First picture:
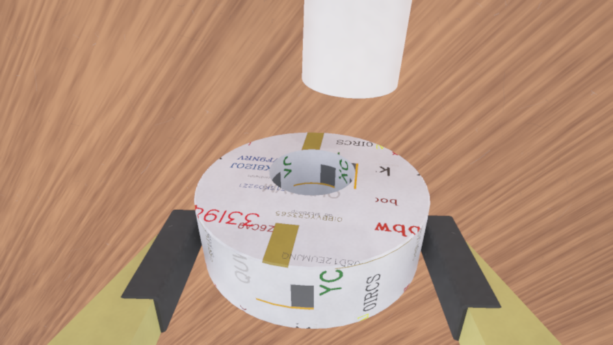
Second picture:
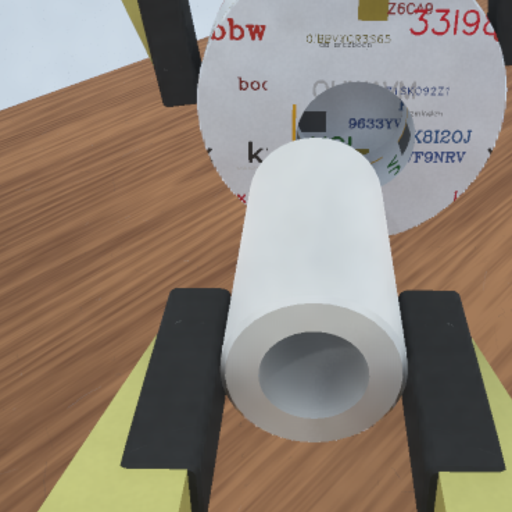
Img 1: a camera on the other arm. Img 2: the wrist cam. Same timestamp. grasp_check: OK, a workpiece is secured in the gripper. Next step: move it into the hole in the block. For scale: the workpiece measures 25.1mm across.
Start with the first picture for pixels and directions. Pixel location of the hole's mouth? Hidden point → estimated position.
(312, 170)
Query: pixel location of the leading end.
(349, 79)
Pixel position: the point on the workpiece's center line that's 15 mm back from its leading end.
(355, 20)
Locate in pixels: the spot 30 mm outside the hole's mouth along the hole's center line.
(312, 75)
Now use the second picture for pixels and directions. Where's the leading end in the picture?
(315, 199)
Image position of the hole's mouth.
(355, 139)
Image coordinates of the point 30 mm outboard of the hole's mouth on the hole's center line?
(367, 202)
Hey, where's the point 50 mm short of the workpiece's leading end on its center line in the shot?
(313, 368)
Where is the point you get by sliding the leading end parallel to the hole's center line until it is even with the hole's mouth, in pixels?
(311, 137)
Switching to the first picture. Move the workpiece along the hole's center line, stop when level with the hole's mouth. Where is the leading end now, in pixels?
(343, 174)
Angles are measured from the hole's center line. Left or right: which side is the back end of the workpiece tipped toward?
Right
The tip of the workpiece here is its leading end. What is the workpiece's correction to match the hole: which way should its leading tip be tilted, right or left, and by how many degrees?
Right, 2 degrees
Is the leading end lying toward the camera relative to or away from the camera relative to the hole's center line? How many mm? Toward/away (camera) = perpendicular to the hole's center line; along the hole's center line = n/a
toward, 1.4 mm
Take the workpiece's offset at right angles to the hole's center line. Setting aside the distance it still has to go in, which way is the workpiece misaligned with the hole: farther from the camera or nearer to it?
Nearer
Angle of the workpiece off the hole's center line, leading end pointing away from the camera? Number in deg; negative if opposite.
1
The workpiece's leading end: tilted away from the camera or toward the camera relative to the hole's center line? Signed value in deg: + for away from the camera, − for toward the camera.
1
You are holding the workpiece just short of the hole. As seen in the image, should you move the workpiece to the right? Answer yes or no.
No
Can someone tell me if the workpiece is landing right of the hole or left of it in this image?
It's landing right of it.
